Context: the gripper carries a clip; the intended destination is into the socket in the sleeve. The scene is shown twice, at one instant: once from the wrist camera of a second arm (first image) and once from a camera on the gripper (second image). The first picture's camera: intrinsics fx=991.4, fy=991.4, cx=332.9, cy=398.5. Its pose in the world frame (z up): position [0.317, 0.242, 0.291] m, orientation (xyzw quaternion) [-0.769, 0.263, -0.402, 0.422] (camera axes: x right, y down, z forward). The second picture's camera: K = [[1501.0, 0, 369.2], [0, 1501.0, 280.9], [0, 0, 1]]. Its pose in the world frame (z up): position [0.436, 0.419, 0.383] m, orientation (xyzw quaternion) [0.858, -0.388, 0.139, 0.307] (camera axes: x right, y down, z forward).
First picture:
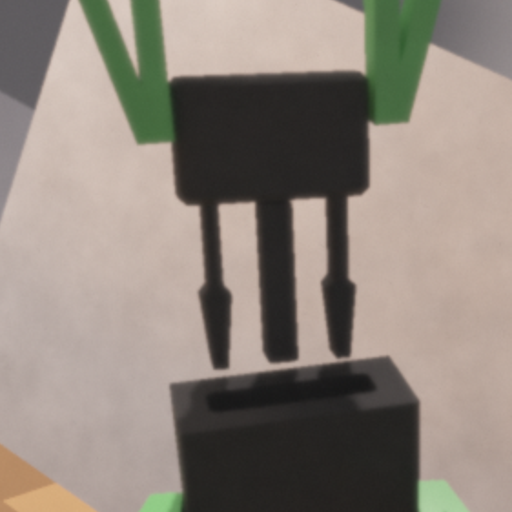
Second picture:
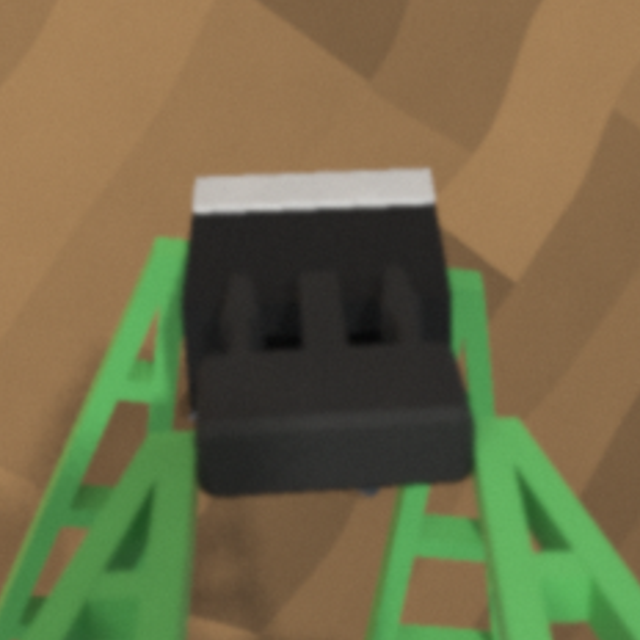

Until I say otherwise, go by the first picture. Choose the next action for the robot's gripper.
Swing the clip's tail end 7.1 degrees nearer to the camera, pivoting on its tip. Shift the clip 1.2 mm to the right and 9.3 mm nearer to the camera. Then push it straight in.

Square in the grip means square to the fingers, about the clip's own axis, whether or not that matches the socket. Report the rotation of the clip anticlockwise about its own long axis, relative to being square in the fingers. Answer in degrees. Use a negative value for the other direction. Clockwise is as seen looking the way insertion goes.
0.1
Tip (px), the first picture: x=280, y=358
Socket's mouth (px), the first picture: x=291, y=392
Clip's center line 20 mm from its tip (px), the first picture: x=274, y=217
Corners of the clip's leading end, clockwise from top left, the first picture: x=210, y=359, x=343, y=347, x=351, y=357, x=214, y=370
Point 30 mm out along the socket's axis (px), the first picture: x=279, y=171
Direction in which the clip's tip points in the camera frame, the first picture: [0.03, 0.94, 0.35]
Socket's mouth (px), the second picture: x=319, y=355
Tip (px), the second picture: x=318, y=290
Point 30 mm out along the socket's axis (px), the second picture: x=323, y=517
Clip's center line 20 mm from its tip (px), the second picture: x=326, y=367
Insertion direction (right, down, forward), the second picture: [-0.04, -0.50, 0.87]
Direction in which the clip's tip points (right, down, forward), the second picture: [-0.07, -0.39, 0.92]
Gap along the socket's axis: 0.8 mm
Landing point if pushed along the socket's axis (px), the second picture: x=318, y=287
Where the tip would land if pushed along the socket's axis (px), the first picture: x=280, y=363

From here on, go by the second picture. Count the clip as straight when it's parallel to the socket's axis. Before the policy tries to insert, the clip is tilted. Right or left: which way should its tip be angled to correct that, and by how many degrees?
Right, 1.8 degrees

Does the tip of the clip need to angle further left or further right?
Further right

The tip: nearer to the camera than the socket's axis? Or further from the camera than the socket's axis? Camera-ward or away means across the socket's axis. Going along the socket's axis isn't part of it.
Nearer

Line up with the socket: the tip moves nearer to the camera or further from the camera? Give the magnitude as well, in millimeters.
9.3 mm further
